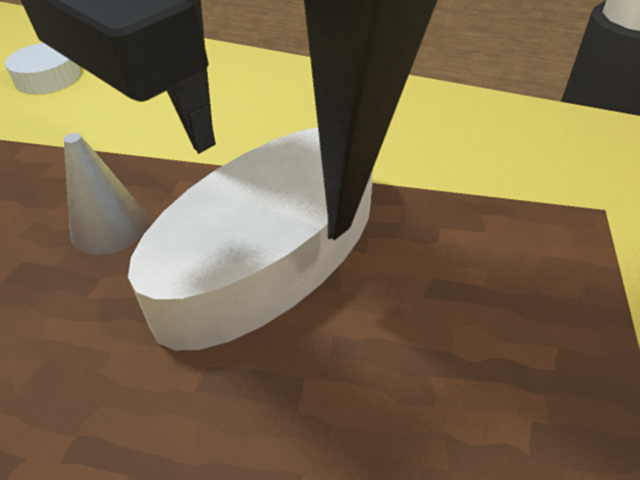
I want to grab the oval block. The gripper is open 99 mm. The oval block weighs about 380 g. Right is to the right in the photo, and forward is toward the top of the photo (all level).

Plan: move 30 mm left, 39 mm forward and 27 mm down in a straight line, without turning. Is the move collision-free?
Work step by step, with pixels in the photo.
Path of the gripper's tip: [266, 187] to [226, 179]
Height above the table: 50 mm to 24 mm
After 19 mm, a finger hits the oval block at [307, 232].
Answer: No
